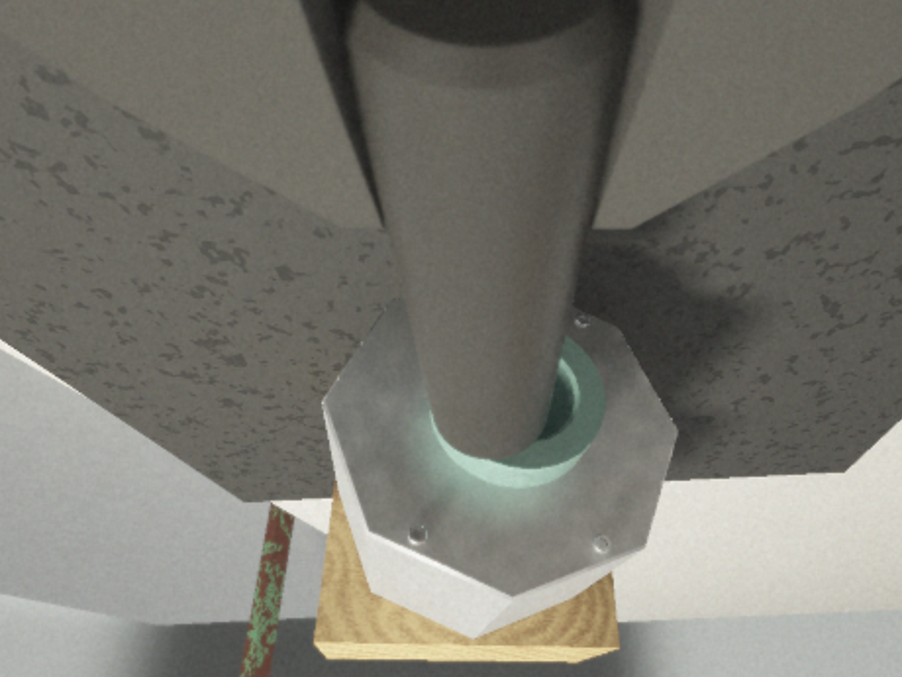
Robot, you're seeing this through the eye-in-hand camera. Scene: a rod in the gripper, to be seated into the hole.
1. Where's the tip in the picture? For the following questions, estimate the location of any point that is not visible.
(490, 408)

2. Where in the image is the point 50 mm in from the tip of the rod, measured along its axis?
(488, 268)

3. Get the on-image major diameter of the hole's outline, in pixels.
112 px

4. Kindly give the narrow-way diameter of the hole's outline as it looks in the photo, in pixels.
93 px

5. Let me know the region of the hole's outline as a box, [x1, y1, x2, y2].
[466, 342, 575, 438]

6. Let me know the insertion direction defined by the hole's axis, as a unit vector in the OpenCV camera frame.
[-0.18, 0.43, 0.88]

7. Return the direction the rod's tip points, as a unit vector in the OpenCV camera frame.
[0.00, 0.36, 0.93]

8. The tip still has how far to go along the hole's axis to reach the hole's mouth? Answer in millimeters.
4 mm

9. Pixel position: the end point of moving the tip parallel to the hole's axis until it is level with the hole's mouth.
(487, 416)

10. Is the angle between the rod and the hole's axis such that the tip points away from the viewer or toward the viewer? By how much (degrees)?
Away, 8°

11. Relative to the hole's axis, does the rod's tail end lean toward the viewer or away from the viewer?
Toward

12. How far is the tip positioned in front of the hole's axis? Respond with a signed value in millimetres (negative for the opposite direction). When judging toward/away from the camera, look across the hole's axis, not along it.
11

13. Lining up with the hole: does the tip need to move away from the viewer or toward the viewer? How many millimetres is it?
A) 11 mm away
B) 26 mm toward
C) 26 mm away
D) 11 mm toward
A

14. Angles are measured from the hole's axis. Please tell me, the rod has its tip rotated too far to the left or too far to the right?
Too far to the right.

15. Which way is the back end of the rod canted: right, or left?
It's canted left.

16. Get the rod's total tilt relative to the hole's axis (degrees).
11°

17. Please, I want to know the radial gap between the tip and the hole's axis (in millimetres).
12 mm
